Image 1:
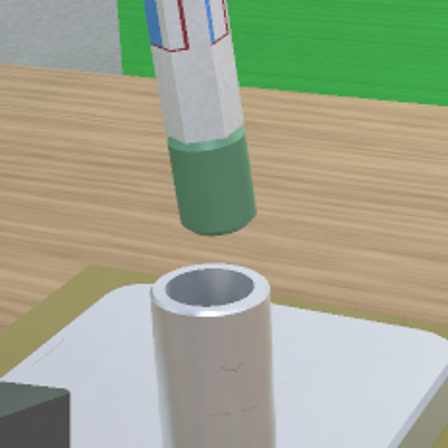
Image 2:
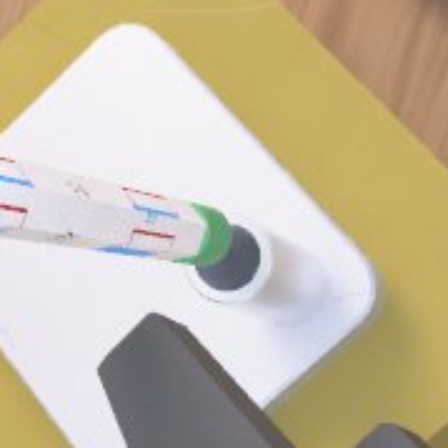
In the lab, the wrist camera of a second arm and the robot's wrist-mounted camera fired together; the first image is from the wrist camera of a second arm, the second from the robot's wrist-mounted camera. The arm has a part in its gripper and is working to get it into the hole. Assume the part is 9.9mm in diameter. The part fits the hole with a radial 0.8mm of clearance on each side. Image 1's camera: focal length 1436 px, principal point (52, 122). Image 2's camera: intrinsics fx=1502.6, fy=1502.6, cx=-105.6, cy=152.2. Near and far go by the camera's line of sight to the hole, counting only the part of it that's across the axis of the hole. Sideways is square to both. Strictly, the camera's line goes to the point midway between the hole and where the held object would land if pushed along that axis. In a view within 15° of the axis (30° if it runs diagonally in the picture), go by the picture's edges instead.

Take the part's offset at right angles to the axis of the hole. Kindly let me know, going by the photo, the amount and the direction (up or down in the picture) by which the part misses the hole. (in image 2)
Up, 2 mm
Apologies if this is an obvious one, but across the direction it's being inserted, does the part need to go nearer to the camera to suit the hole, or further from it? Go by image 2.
nearer
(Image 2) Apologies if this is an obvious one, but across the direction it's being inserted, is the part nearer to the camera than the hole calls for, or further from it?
further
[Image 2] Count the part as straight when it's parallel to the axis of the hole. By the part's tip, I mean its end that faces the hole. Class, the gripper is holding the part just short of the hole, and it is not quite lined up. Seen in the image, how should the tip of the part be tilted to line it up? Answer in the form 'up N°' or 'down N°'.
down 4.9°
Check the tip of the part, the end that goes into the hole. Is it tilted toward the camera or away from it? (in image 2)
Away from it
